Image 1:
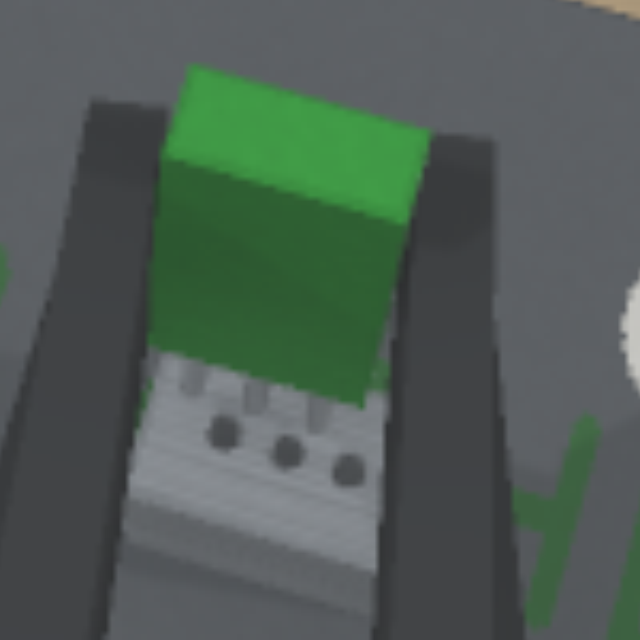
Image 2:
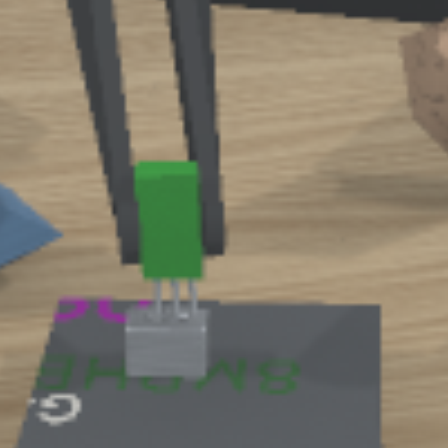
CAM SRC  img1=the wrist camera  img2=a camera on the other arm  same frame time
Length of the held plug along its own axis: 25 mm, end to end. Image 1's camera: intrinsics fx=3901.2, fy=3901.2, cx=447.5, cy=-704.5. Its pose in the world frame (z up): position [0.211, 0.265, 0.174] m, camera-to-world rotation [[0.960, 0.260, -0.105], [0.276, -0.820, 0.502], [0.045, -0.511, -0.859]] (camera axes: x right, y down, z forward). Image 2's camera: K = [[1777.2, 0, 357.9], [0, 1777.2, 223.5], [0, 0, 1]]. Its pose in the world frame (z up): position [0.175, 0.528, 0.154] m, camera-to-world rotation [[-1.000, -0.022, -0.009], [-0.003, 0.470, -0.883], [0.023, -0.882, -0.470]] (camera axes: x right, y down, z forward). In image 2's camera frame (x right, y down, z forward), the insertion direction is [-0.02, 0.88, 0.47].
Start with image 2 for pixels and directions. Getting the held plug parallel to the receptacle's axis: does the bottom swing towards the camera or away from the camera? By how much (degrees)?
6° towards
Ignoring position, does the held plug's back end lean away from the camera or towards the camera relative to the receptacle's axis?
Towards
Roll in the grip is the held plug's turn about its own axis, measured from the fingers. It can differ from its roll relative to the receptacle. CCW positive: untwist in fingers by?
+10°
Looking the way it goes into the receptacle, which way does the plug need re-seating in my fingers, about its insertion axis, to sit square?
Counterclockwise
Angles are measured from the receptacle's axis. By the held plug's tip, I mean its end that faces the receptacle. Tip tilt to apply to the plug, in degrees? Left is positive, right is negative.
+2°
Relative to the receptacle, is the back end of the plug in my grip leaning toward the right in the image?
No
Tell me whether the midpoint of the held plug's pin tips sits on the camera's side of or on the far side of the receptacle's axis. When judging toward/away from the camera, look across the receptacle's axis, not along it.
Camera's side
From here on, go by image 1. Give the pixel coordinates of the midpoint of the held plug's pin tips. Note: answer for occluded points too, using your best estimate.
(254, 404)
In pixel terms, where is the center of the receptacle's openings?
(286, 451)
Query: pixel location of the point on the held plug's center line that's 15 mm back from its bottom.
(278, 257)
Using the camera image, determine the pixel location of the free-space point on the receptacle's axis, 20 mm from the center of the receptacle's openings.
(292, 304)
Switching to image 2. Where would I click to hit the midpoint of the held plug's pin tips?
(176, 314)
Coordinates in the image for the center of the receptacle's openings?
(166, 317)
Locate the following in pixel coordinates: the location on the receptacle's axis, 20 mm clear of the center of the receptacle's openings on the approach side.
(162, 197)
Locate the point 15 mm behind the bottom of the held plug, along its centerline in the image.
(170, 229)
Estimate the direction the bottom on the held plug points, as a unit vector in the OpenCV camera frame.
[0.00, 0.83, 0.56]
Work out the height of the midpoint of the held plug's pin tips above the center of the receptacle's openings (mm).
1.2
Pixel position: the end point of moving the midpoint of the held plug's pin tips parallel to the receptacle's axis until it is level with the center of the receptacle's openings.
(177, 321)
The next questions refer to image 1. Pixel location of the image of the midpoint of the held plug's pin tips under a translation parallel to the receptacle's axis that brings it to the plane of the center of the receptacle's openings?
(254, 412)
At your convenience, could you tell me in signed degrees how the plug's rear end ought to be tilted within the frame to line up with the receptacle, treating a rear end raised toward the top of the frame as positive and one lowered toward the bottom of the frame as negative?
-5°
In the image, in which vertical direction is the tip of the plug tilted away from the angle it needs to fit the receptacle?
Down
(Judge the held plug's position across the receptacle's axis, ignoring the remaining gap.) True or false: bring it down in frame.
True
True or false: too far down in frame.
False
